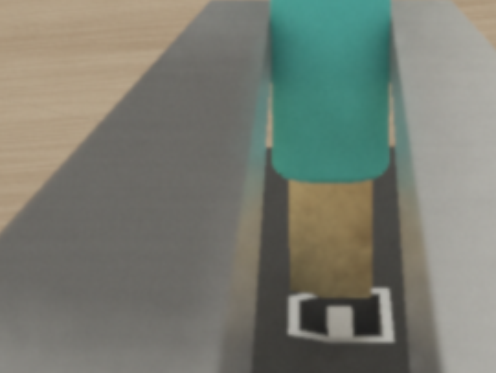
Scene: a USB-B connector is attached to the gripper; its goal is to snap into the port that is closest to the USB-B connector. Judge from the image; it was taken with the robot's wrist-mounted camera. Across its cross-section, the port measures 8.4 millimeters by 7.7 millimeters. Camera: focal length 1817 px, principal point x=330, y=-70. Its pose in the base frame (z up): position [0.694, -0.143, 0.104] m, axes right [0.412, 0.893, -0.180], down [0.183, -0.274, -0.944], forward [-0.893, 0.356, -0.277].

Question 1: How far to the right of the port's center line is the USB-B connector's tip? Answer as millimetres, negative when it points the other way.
-0.9
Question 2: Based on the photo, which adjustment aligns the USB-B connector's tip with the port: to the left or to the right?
Right
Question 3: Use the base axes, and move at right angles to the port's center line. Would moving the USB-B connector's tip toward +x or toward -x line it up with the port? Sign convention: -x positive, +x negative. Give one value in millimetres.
-0.3
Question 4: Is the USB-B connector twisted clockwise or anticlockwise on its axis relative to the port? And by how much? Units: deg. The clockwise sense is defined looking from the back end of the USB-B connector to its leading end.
Clockwise, 0.8°
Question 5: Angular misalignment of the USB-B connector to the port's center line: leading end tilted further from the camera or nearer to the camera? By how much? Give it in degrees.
0.0°
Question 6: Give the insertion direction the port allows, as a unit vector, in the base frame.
[-0.07, -0.16, -0.98]
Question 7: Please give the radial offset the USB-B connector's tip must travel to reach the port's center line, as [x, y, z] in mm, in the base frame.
[0.3, 0.8, -0.2]
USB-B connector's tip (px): x=330, y=277
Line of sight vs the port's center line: 61.9°
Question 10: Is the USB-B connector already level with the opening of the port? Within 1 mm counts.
No
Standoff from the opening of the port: 3.8 mm
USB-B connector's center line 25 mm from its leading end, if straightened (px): x=330, y=18
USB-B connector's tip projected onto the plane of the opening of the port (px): x=330, y=315
